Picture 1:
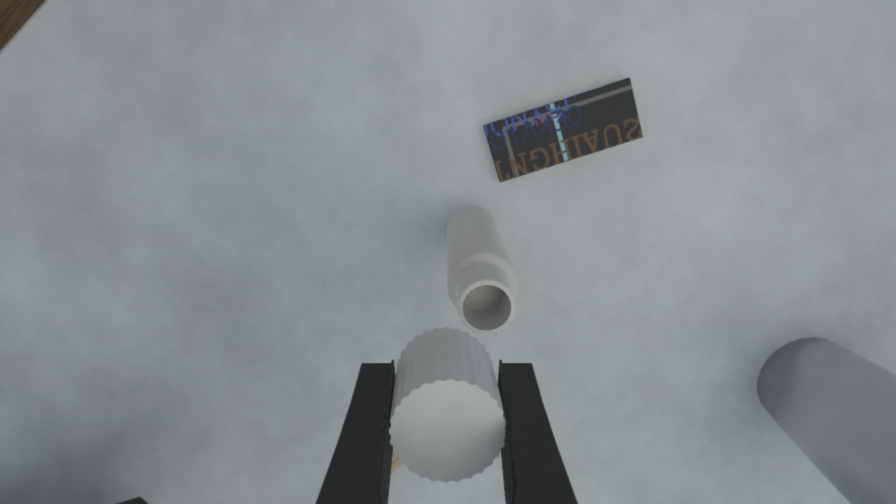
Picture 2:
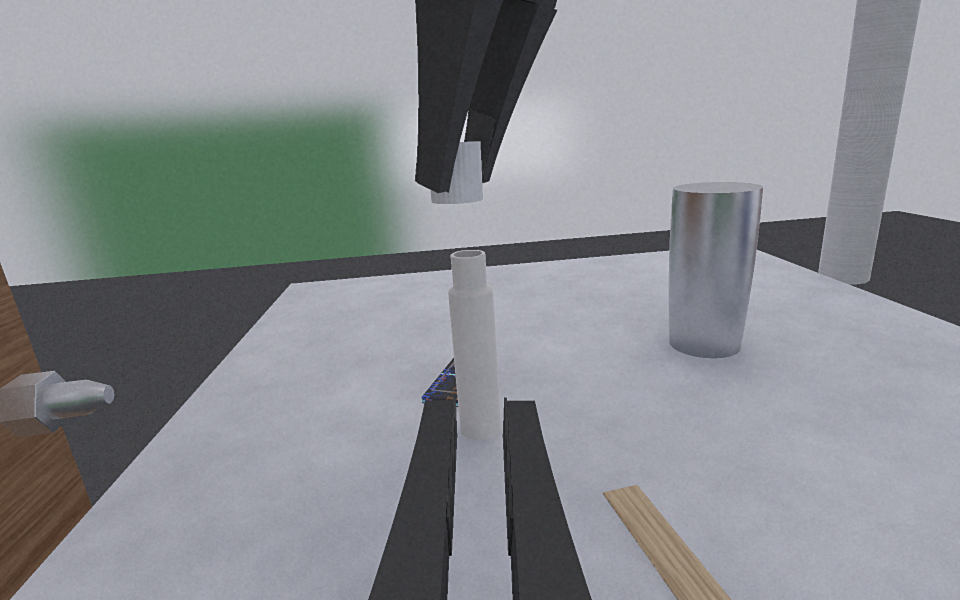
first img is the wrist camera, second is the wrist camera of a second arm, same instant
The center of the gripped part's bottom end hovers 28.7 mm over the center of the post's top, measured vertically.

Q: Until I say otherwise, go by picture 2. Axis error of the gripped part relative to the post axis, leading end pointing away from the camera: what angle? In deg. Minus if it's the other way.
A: -1
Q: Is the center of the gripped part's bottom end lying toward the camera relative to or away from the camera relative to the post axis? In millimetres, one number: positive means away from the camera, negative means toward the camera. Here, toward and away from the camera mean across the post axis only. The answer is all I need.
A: -13.2
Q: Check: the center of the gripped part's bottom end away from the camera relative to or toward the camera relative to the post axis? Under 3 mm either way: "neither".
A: Toward
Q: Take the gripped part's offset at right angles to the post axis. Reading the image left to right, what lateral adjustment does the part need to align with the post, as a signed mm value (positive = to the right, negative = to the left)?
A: +3.1 mm
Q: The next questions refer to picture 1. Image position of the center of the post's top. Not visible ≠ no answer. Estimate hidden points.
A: (486, 308)
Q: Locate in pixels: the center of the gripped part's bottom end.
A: (444, 371)
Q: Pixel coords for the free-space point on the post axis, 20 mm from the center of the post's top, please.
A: (492, 335)
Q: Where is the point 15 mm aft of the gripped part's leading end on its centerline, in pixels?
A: (446, 404)
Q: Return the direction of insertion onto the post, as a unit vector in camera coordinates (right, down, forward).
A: [0.00, -0.27, 0.96]
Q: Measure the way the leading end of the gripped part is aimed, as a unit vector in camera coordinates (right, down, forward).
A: [-0.03, -0.27, 0.96]
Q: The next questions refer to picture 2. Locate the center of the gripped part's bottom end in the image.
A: (457, 200)
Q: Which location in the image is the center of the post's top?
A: (467, 253)
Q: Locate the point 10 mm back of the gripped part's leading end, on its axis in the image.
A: (455, 178)
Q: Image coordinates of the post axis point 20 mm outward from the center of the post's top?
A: (464, 214)
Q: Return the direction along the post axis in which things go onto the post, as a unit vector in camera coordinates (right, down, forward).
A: [0.07, 0.94, 0.32]
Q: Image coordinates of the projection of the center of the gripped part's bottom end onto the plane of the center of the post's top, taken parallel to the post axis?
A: (462, 260)
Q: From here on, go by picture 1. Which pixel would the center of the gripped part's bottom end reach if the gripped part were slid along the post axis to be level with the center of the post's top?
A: (445, 325)
